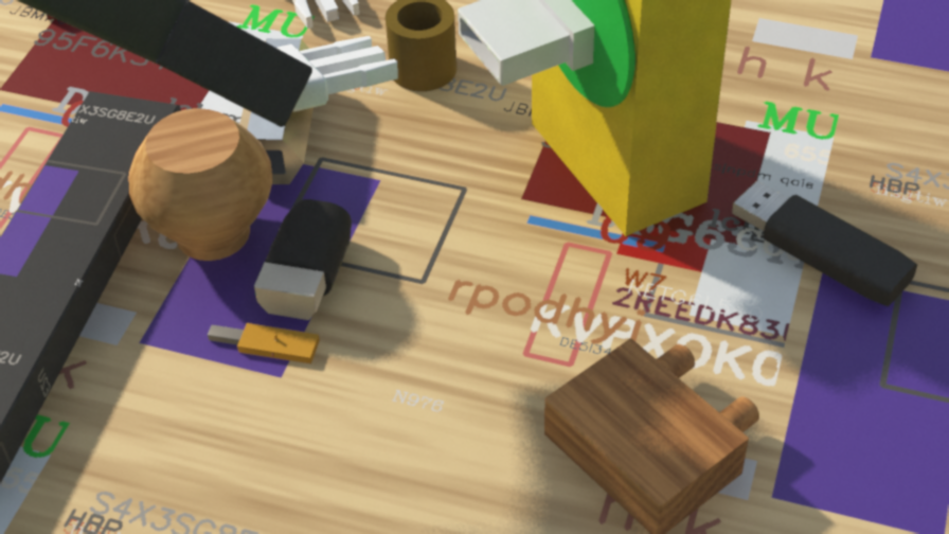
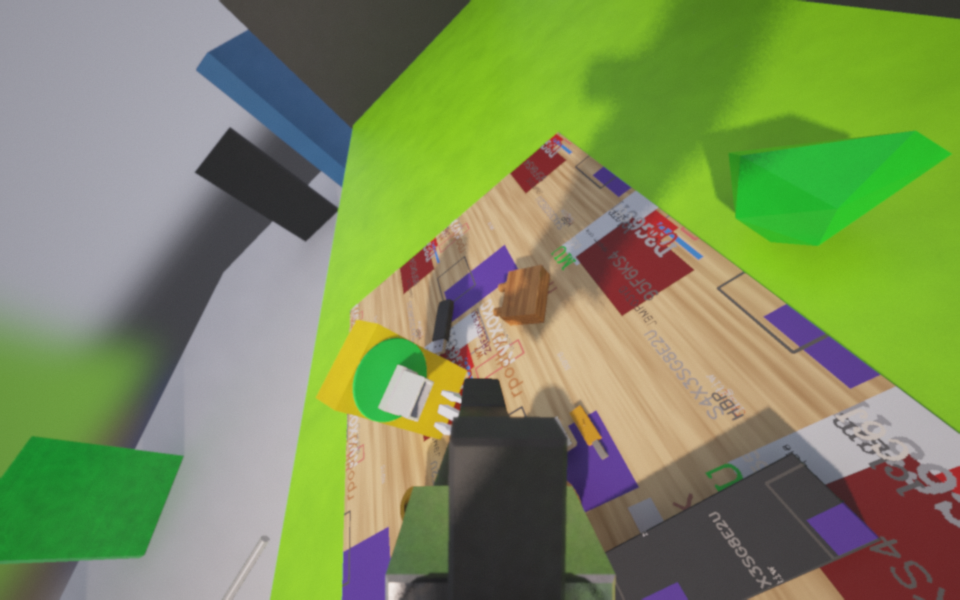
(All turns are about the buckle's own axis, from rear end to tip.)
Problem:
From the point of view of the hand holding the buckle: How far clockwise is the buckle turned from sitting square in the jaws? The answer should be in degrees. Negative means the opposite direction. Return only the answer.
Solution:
15
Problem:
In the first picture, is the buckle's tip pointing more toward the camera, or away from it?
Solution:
away
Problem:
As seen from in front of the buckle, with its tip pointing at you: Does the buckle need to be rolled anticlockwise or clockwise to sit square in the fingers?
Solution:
clockwise
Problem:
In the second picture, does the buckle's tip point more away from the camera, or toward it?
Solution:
away
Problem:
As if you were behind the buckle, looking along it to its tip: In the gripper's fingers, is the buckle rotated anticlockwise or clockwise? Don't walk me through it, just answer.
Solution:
clockwise
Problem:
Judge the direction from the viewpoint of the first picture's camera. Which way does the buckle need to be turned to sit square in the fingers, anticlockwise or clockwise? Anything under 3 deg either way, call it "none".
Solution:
anticlockwise
